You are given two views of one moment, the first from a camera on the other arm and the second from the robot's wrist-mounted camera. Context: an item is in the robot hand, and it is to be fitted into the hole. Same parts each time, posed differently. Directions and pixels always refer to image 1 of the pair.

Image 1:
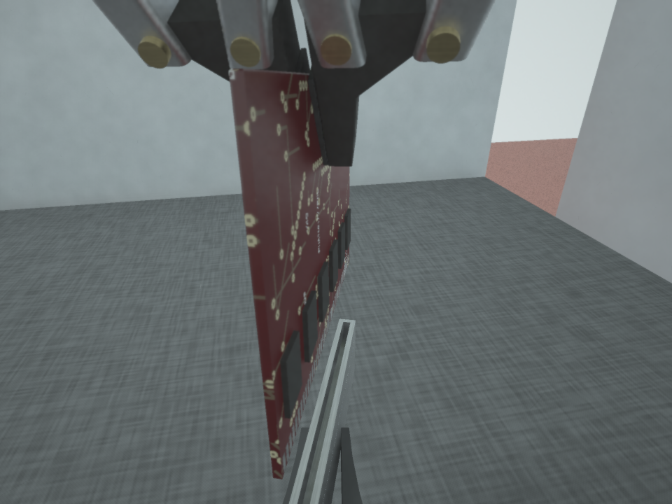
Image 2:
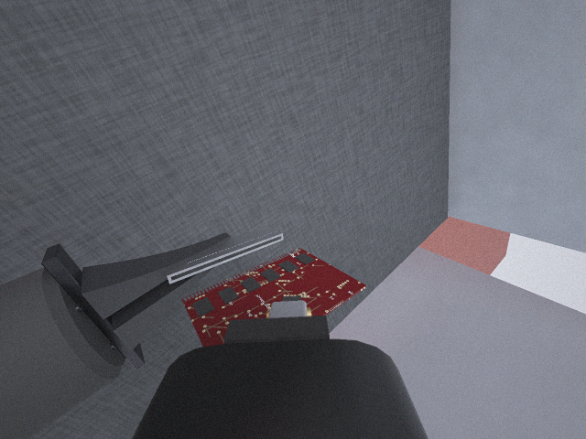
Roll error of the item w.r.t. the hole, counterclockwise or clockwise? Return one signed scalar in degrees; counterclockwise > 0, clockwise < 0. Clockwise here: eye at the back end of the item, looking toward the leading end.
0
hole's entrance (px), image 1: [326, 405]
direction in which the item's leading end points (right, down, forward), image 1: [0.01, 0.91, 0.41]

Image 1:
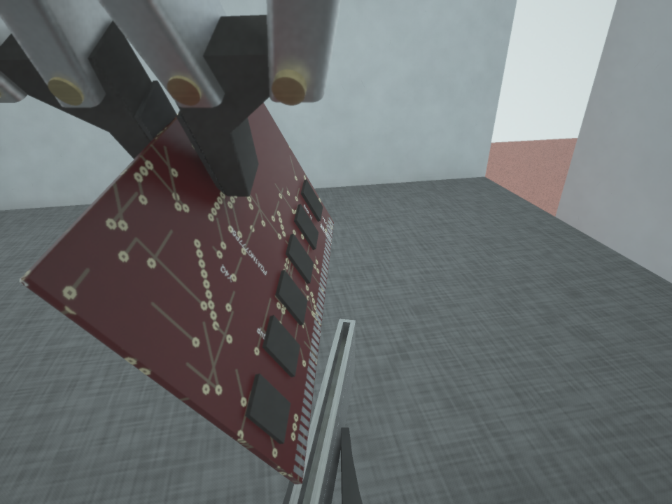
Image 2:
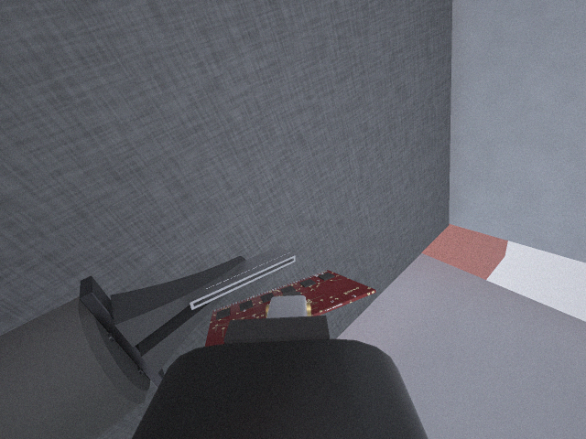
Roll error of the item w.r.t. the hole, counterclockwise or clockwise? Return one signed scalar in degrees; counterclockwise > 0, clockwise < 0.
+1
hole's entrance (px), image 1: [326, 405]
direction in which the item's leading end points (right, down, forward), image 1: [0.44, 0.69, 0.57]
